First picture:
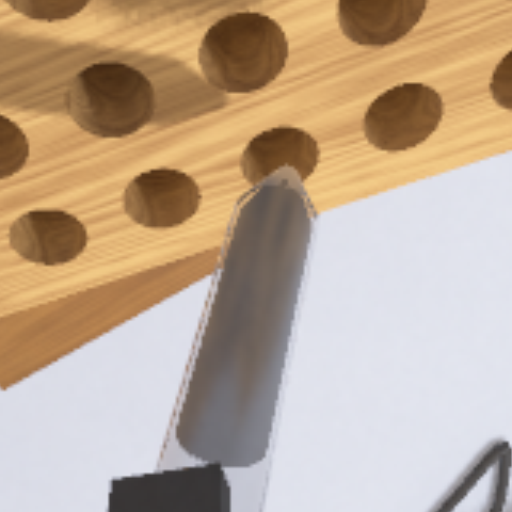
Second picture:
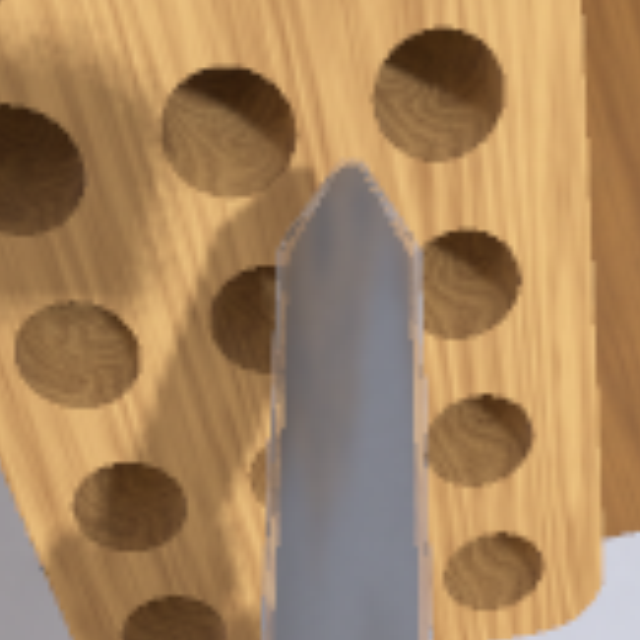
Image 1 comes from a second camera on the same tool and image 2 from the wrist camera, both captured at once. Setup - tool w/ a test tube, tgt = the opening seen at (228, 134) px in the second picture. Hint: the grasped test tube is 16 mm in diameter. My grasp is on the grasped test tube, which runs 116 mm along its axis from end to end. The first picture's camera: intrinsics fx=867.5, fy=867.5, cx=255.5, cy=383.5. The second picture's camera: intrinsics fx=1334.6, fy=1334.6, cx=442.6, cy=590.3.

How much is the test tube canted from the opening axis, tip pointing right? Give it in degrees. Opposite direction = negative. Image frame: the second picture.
9

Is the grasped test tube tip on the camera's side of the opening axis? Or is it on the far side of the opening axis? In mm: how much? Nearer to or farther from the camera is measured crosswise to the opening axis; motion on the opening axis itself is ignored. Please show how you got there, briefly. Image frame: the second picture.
The second picture: tip at (350, 171), opening at (228, 134)
The first picture: tip at (287, 174), opening at (243, 54)
Let g be the gap along the axis, d the offset away from the second picture's camera, and s the offset to the right in the second picture
s ≈ 13.9 mm
In the second picture it looks 5.1 mm out along the axis: 0.38 g + 0.92 d - 0.09 s = 5.1
In the first picture it looks 23.0 mm out along the axis: 0.56 g + 0.06 d + 0.83 s = 23.0
Solving: g = 20.6 mm, d = -1.6 mm
Final answer: camera's side, 1.6 mm

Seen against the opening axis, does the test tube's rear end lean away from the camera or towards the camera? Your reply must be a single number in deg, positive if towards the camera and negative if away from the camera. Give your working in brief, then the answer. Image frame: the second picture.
If it were straight, the test tube would be seen about 24° from end-on
It's seen about 41° from end-on
Its rear end leans 41 - 24 = 17° away from the camera, so its tip points towards the camera
Final answer: -17
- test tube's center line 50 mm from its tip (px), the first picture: (239, 365)
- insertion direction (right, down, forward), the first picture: [-0.15, -0.80, 0.58]
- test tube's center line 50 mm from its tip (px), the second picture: (347, 524)
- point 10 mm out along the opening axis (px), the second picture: (232, 166)
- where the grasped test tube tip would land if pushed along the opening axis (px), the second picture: (332, 104)
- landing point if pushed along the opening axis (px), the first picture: (269, 108)

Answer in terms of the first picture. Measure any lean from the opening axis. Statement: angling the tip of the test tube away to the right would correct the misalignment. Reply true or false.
false

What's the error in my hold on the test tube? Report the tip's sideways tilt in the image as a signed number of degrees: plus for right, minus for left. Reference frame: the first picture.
17°

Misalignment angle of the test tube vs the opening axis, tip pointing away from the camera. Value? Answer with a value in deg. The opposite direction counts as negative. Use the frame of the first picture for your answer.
9
